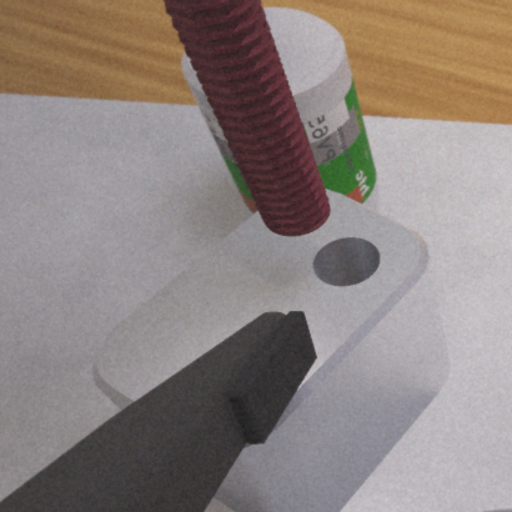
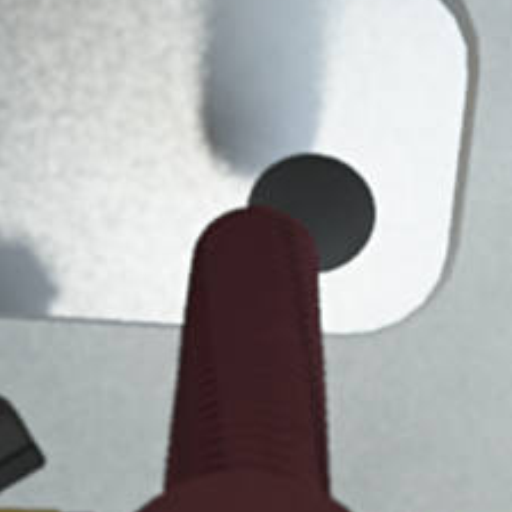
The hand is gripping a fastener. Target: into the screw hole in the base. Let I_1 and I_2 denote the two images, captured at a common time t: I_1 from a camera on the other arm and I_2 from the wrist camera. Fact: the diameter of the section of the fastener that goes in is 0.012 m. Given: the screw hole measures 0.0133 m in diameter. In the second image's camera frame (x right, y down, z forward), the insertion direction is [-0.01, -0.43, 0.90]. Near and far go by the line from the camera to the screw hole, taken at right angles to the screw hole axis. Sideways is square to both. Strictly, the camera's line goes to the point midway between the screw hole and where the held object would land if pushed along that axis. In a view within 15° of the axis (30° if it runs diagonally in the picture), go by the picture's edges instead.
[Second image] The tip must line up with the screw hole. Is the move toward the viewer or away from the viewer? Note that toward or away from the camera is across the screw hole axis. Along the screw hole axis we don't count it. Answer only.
away
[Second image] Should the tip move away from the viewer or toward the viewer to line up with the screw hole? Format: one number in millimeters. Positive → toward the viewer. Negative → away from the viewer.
-1.9
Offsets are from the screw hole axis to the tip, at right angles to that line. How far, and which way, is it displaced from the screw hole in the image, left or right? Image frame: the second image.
5.4 mm left
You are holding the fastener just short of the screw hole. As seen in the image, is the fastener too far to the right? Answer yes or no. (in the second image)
No
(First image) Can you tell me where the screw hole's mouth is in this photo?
[346, 261]
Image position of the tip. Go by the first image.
[297, 214]
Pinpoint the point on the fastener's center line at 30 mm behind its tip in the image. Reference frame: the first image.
[234, 56]
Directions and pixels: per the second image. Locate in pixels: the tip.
[254, 262]
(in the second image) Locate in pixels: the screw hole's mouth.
[310, 214]
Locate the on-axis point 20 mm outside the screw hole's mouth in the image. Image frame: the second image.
[314, 296]
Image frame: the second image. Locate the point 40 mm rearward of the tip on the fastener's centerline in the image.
[247, 484]
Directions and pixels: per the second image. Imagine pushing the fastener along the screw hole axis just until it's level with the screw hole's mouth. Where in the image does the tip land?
[255, 197]
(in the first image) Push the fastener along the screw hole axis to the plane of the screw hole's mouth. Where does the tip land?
[322, 276]
